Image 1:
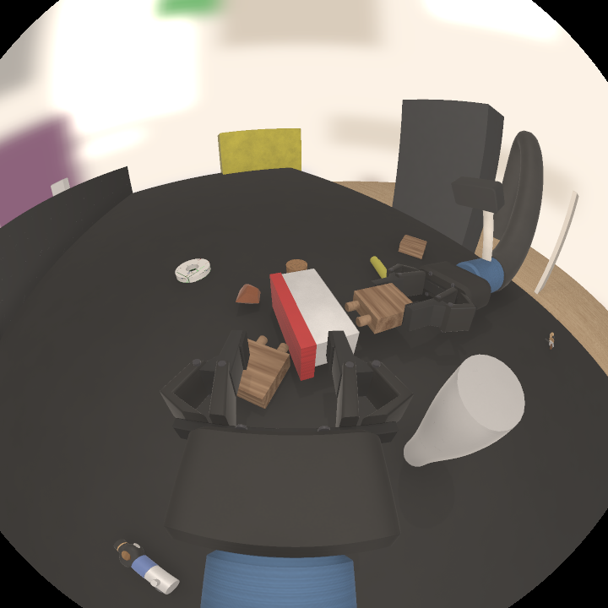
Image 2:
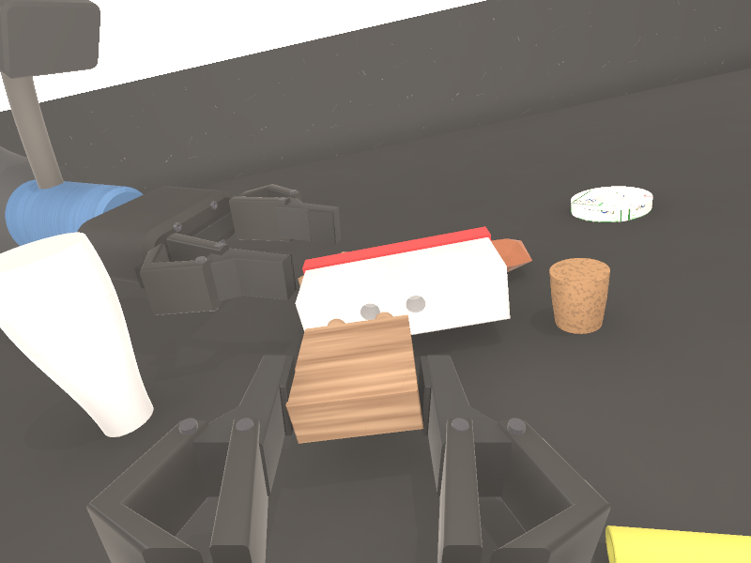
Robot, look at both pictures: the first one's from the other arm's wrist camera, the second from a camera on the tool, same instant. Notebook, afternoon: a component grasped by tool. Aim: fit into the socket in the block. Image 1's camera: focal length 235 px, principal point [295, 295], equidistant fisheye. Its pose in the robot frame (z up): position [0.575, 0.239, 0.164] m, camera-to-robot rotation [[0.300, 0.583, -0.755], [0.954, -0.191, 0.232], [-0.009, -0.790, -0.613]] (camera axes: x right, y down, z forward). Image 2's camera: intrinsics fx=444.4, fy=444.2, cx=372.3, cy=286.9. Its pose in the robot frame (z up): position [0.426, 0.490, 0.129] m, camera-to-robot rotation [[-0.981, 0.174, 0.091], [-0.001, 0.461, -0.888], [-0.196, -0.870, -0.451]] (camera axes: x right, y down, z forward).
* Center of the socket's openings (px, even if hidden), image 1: [335, 307]
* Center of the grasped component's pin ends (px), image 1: [352, 314]
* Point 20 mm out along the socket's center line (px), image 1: [354, 302]
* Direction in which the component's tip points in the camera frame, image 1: [-0.95, 0.19, -0.23]
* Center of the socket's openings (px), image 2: [392, 308]
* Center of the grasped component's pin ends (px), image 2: [360, 322]
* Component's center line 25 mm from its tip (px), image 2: [358, 357]
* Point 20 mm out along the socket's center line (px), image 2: [394, 332]
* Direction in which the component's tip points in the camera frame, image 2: [0.00, -0.46, 0.89]
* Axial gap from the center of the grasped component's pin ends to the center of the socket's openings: 9.2 mm
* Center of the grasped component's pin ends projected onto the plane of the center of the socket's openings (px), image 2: [361, 311]
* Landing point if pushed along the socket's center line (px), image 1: [342, 317]
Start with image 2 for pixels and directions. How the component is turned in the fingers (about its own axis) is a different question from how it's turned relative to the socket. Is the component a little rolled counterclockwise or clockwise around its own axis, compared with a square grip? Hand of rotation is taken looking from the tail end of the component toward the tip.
Counterclockwise
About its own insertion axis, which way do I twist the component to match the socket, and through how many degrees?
Counterclockwise, through 2 degrees.
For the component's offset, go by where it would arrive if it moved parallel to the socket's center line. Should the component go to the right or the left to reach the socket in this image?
The right
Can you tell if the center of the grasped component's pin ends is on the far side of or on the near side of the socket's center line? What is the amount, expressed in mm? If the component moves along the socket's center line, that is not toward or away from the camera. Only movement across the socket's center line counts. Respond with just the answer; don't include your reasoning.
1.7 mm to the far side
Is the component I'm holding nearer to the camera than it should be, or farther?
It's farther than it should be.
